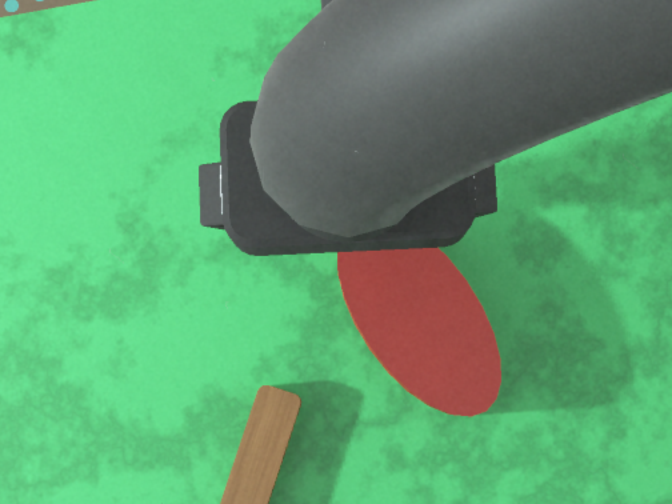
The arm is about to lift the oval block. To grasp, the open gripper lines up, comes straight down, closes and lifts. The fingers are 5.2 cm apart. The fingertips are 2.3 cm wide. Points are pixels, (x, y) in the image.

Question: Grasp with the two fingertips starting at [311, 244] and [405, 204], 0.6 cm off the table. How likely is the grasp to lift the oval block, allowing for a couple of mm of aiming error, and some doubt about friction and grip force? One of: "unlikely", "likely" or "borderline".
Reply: borderline
